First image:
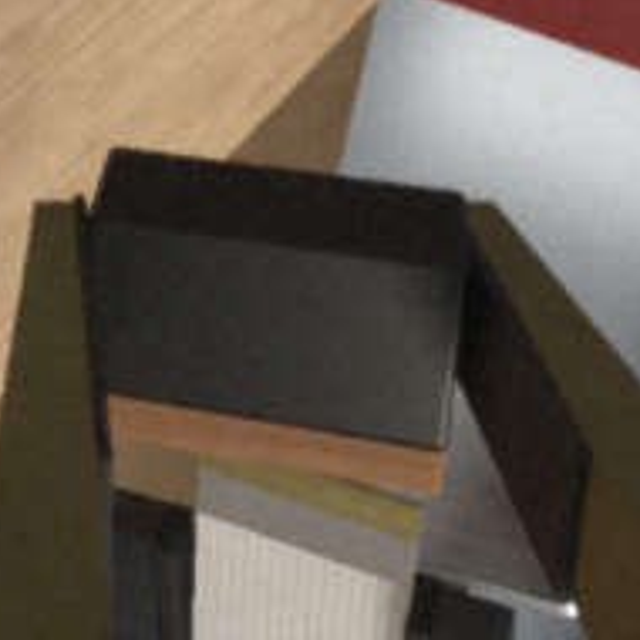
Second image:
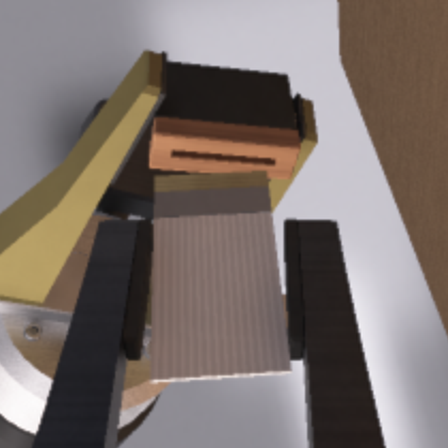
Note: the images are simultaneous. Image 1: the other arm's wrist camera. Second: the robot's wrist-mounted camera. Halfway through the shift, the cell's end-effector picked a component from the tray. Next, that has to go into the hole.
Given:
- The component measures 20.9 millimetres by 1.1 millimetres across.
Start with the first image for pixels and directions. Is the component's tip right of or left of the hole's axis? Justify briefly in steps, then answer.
Tip at x=308, y=468, hole at x=264, y=421
Gap along the axis ≈ 10.2 mm
Pushed straight in, it lands at x=315, y=385
Its miss has a component of 48.3 px right
Scale that way ≈ 11.51 px/mm
Offset = 48.3 / 11.51 = 4.2 mm
=> Right

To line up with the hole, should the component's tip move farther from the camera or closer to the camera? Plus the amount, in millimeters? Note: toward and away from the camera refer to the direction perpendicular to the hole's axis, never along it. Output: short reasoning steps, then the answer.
Tip at x=308, y=468, hole at x=264, y=421
Gap along the axis ≈ 10.2 mm
Pushed straight in, it lands at x=315, y=385
Its miss has a component of 43.5 px farther from the camera
Scale that way ≈ 8.38 px/mm
Offset = 43.5 / 8.38 = 5.2 mm
=> Closer, 5.2 mm

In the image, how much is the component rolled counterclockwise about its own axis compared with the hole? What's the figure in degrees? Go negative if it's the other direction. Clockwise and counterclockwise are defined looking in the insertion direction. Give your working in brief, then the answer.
Across its tip, its midline runs from x=201, y=432 to x=422, y=506
Matched to the hole, that would run from x=197, y=448 to x=424, y=489
So it's rolled about 11° counterclockwise
=> 11

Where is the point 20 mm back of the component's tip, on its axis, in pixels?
x=297, y=617

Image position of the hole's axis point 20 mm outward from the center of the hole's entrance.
x=254, y=582

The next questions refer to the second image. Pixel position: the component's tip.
x=211, y=175

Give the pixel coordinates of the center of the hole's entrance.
x=225, y=158

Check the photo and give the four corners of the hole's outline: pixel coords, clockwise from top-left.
x=172, y=150, x=277, y=160, x=275, y=165, x=171, y=156

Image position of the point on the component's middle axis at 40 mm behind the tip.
x=220, y=371

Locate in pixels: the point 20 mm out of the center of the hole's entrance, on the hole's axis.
x=230, y=236

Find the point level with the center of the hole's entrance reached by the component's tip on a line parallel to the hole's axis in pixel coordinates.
x=209, y=137

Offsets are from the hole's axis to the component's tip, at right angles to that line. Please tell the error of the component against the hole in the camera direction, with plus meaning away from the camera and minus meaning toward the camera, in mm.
-6.0 mm

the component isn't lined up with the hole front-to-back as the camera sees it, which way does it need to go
back, away from the camera
